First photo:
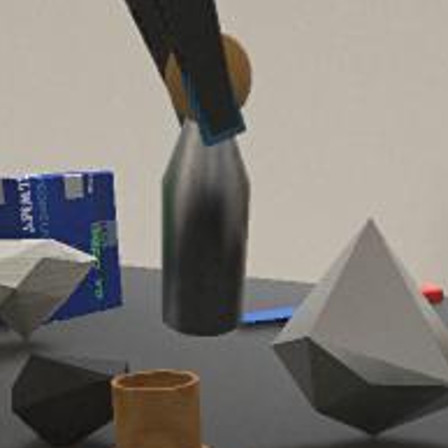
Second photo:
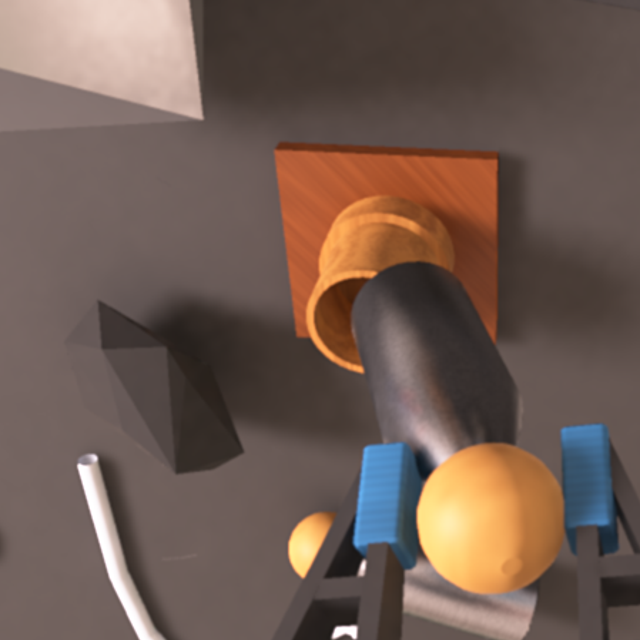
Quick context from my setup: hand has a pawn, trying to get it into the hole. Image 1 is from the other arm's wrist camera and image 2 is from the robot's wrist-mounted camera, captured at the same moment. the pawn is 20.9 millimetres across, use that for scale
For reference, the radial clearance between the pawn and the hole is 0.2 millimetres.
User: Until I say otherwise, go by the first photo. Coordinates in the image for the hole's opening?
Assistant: (155, 380)
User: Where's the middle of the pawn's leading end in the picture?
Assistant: (202, 317)
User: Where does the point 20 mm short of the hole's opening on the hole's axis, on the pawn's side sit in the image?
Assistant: (150, 304)
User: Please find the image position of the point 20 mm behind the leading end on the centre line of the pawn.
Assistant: (204, 241)
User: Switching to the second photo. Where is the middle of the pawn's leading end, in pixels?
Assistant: (411, 315)
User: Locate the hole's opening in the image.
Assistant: (367, 323)
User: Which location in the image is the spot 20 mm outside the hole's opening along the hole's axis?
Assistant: (346, 383)
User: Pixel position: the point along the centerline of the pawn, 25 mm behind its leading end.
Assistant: (440, 388)
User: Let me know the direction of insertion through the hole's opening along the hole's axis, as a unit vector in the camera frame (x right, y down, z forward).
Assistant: [0.04, -0.55, 0.84]
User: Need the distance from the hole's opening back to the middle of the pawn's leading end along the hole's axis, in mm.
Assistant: 18
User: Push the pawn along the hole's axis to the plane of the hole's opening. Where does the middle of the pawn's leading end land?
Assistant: (425, 264)
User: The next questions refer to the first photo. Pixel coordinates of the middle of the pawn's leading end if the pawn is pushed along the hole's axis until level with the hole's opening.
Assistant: (205, 388)
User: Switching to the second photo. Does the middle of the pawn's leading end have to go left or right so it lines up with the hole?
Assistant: left
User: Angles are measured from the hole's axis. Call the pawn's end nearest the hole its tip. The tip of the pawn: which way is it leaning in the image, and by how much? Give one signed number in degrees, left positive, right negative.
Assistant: 17°
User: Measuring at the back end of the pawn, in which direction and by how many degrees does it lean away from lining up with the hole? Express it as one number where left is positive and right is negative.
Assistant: -17°
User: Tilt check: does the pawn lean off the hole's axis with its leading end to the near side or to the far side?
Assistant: far side
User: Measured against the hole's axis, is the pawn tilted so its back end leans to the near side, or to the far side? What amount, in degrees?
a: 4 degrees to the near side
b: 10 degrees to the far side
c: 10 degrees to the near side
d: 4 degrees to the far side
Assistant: c
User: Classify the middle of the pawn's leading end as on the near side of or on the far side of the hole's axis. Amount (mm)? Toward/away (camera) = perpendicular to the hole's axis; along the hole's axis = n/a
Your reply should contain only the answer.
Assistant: 17 mm to the near side
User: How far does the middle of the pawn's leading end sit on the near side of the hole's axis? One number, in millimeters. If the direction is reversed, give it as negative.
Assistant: +17
